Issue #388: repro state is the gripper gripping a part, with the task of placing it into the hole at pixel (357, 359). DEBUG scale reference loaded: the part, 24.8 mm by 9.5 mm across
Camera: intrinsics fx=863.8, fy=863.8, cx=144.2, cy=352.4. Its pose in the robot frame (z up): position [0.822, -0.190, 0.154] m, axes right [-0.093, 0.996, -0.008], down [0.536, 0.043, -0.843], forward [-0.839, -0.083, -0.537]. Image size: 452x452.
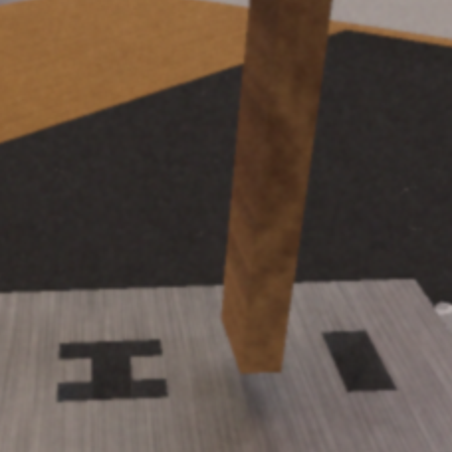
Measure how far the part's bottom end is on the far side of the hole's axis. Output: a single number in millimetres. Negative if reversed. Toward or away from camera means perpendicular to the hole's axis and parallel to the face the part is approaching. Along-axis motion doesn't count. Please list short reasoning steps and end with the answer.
Tip at (249, 344), hole at (357, 359)
Gap along the axis ≈ 7.9 mm
Pushed straight in, it lands at (247, 371)
Its miss has a component of 23.9 px closer to the camera
Scale that way ≈ 2.21 px/mm
Offset = 23.9 / 2.21 = 10.8 mm
Answer: -10.8

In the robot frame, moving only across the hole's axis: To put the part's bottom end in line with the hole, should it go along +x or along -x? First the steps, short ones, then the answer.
Move right ≈ 25.9 mm, along [0.12, 0.99, 0.00]
Move farther from the camera ≈ 10.8 mm, along [-0.99, 0.12, 0.00]
x: 25.9 × 0.12 + 10.8 × -0.99 = -7.6 mm
Answer: -x

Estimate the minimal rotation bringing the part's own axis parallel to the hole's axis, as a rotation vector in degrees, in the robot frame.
[2, 0, 0]

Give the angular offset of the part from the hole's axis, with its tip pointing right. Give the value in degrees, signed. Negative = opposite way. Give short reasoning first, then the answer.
Tip at (249, 344)
50 mm back along its center line: (272, 138)
If it were straight, that would be at (263, 138)
The difference has a component of 9.0 px right
At about 4.87 px/mm, that's 9.0 / 4.87 = 1.8 mm
Its upper end leans asin(1.8 / 50) = 2° that way, so its tip points left
Answer: -2

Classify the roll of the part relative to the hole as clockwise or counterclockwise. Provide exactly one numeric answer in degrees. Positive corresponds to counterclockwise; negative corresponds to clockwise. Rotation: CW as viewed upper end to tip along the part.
3

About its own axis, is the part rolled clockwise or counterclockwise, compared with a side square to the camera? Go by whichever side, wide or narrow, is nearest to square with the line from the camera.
Counterclockwise

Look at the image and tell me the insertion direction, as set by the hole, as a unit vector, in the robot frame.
[0.00, 0.00, -1.00]
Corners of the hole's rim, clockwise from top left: (320, 331), (366, 330), (398, 390), (347, 392)
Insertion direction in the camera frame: [0.01, 0.84, 0.54]
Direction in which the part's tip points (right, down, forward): [-0.03, 0.84, 0.54]
